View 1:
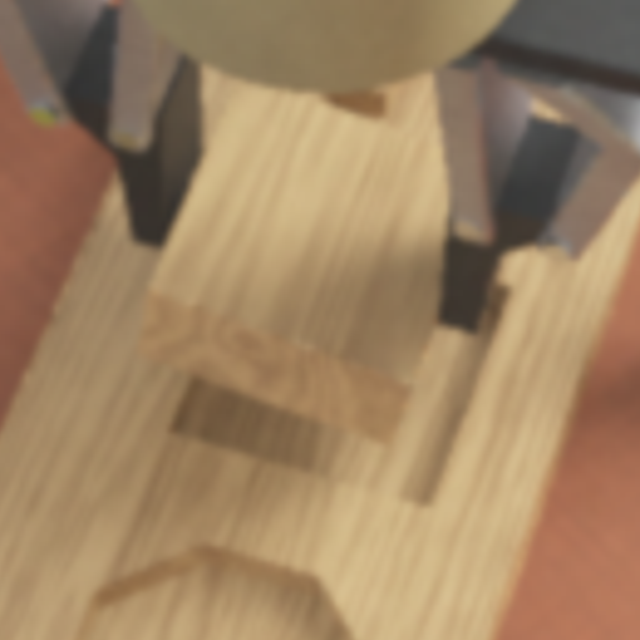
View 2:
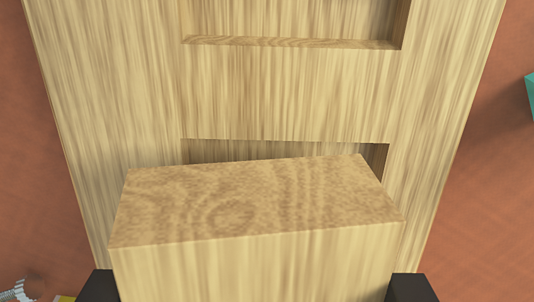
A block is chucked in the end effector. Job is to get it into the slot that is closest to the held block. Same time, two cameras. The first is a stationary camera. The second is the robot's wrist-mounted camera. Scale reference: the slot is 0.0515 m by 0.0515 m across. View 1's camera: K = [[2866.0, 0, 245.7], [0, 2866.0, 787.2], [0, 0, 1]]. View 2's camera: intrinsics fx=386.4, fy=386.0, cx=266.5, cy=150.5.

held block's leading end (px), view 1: [306, 293]
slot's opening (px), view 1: [342, 358]
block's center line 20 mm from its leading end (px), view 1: [322, 234]
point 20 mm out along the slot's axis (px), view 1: [343, 297]
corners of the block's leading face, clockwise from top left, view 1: [224, 144], [470, 233], [391, 448], [136, 355]
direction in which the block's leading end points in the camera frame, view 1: [-0.12, 0.37, 0.92]
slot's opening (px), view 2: [280, 220]
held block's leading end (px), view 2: [249, 244]
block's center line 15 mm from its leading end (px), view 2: [257, 294]
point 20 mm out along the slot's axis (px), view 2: [283, 278]
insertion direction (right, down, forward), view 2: [0.00, -0.52, 0.86]
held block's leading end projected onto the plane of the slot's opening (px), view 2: [251, 210]
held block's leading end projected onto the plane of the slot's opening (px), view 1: [306, 331]

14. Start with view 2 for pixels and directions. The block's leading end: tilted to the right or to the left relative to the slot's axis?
left

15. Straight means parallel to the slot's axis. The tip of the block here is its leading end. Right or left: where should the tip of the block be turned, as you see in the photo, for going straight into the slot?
right

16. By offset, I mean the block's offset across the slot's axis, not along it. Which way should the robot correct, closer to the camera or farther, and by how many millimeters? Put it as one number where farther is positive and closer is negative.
+3.6 mm

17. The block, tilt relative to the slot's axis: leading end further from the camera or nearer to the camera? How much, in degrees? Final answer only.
nearer, 0.5°

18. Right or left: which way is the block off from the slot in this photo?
It's off to the left.

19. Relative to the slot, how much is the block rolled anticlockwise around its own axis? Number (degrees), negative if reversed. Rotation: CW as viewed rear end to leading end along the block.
+0.5
